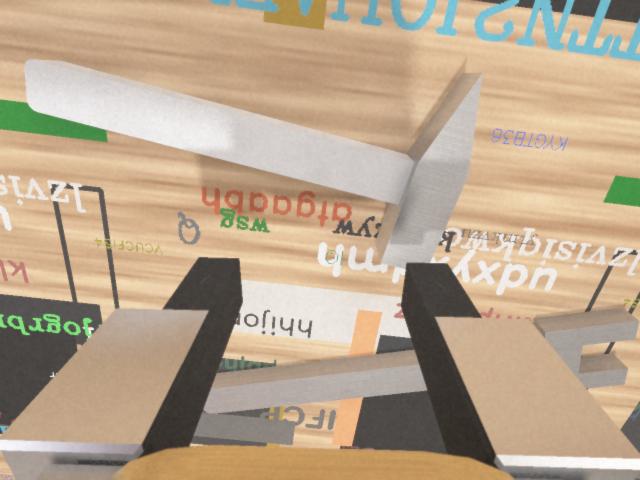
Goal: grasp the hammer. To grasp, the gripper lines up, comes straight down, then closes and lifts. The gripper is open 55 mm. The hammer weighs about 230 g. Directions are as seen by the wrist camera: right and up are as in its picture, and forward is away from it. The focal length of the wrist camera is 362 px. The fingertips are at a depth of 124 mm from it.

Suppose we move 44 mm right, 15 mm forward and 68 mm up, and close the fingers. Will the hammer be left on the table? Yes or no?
No

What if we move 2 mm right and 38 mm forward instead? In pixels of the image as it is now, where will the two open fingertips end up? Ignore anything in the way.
[264, 269] and [386, 272]

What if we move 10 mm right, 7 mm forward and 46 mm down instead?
[273, 403] and [425, 407]
